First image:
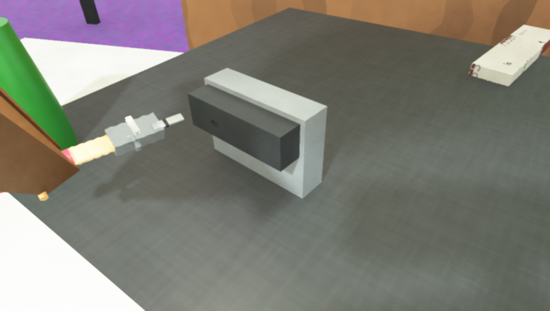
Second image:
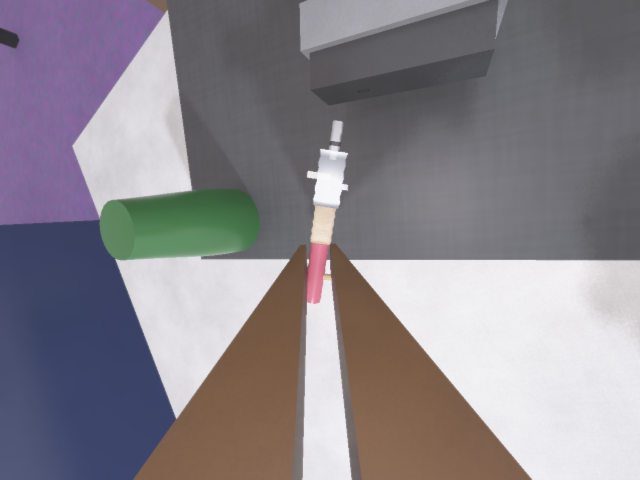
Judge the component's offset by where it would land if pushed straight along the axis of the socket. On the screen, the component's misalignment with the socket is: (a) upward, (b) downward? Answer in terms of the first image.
(a) upward
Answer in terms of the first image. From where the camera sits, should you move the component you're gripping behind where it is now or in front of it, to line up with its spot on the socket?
In front
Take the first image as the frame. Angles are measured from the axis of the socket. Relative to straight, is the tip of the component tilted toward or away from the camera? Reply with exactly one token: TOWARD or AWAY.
TOWARD
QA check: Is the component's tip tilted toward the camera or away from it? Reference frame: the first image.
The tip is tilted 6.5° toward the camera.
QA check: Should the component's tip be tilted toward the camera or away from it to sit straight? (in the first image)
The tip should be tilted 6.5° away from the camera.
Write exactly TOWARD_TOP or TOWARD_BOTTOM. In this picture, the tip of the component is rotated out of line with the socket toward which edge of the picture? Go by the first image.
TOWARD_BOTTOM
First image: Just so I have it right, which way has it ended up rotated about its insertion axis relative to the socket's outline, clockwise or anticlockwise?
Clockwise
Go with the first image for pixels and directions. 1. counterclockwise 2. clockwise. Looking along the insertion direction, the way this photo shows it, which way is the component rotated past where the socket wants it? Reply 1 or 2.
2
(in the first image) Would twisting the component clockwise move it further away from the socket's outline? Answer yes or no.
Yes
